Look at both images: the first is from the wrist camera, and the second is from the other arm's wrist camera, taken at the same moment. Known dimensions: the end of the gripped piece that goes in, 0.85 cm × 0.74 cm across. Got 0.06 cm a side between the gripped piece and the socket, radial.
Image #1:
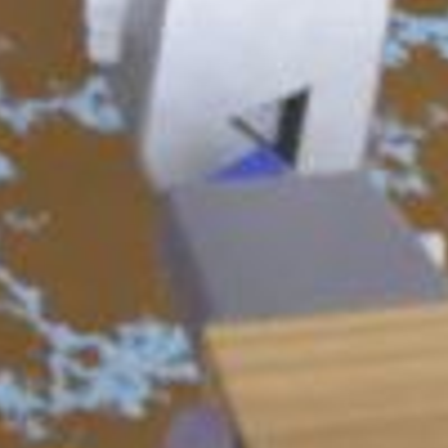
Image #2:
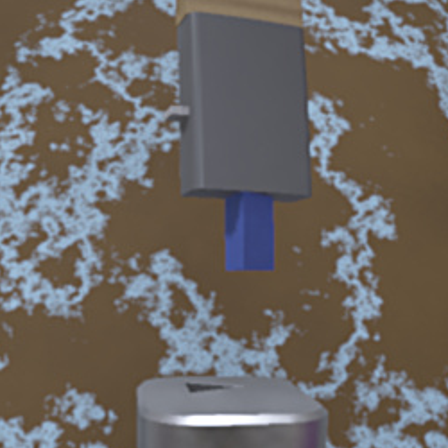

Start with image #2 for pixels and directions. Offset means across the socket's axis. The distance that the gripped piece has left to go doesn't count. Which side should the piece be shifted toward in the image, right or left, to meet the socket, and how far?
Left, 7.0 mm
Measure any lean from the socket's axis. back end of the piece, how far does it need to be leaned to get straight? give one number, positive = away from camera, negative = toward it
-2°
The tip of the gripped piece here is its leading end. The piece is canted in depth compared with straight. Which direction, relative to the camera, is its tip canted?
Toward the camera
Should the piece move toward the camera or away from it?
toward
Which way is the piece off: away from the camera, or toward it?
away
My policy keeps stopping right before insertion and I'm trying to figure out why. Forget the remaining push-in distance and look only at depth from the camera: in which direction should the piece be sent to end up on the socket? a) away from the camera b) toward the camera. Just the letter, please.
b
